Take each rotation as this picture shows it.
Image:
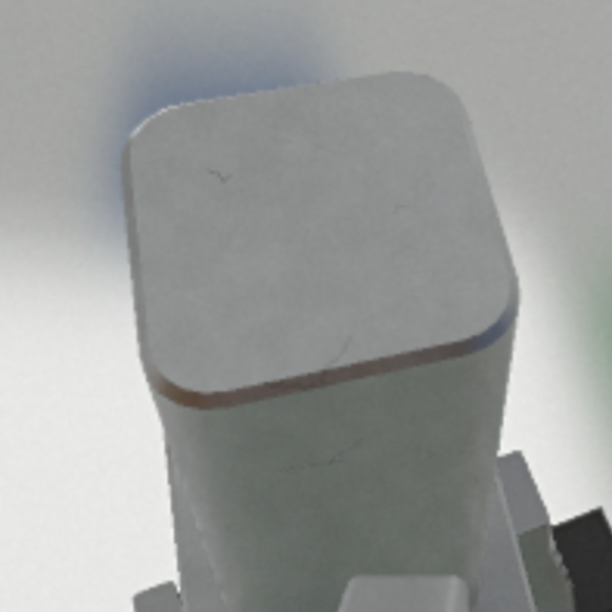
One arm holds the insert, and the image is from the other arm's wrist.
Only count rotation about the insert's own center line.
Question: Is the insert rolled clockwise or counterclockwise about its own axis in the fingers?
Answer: Clockwise
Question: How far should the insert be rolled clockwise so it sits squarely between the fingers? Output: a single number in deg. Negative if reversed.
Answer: -7
